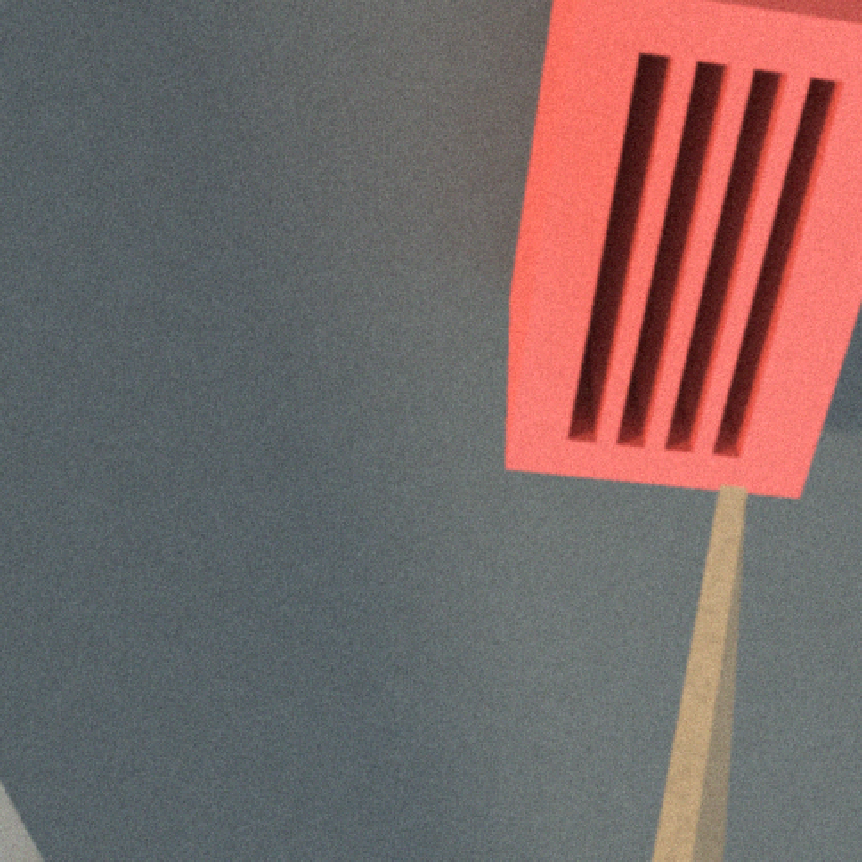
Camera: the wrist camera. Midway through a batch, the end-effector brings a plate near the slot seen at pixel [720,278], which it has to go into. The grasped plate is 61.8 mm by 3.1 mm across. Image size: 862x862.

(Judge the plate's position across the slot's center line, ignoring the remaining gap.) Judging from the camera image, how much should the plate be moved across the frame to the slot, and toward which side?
11 mm toward the right
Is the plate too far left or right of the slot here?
left
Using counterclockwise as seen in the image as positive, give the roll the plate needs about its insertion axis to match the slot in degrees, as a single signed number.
-9.9
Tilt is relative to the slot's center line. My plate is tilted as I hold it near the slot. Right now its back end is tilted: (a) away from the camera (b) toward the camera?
b
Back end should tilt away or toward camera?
away
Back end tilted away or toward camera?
toward
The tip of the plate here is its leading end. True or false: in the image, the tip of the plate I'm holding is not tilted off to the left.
True
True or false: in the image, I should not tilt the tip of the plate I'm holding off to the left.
False
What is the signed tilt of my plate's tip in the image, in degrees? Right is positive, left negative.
13.1°
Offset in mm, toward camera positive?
-29 mm
